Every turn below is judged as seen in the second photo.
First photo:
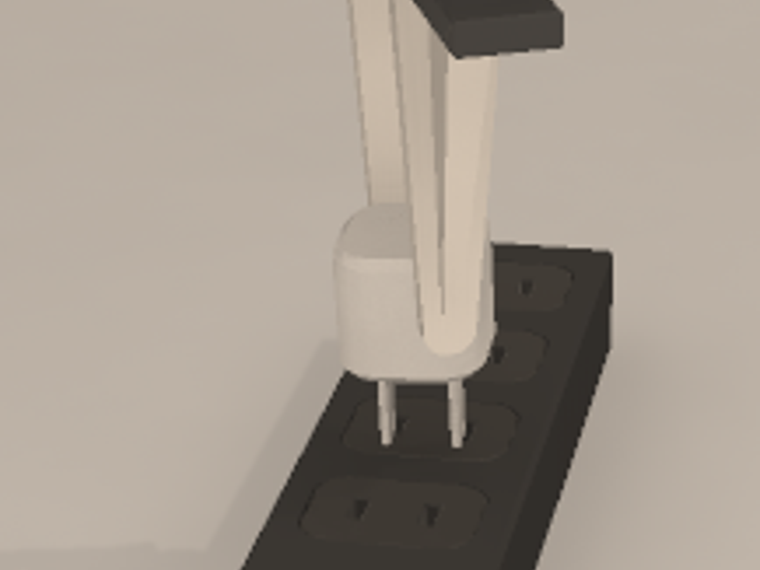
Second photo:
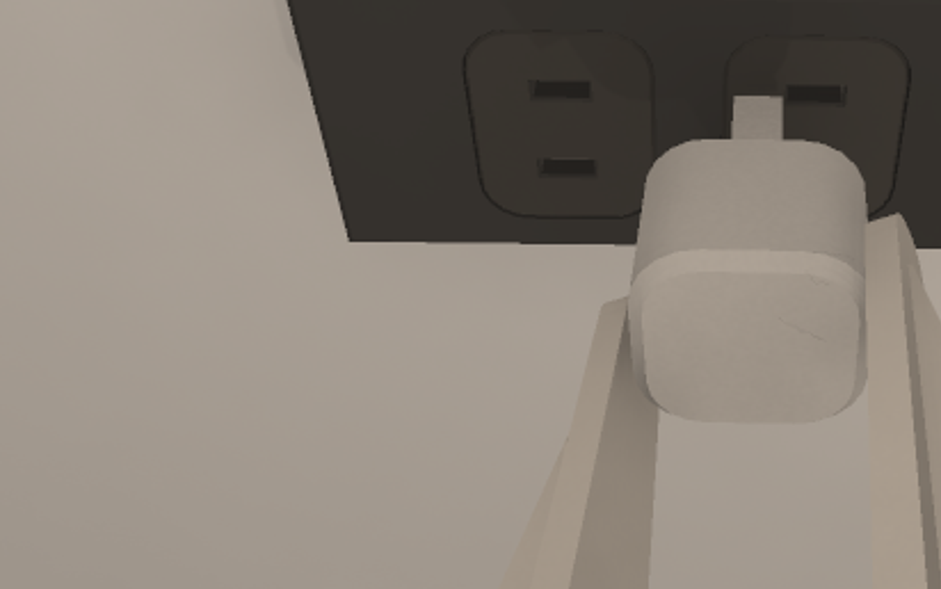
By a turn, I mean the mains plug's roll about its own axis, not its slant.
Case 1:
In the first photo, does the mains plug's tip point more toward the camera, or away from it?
Away
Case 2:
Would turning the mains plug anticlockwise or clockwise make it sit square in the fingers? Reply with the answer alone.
Anticlockwise
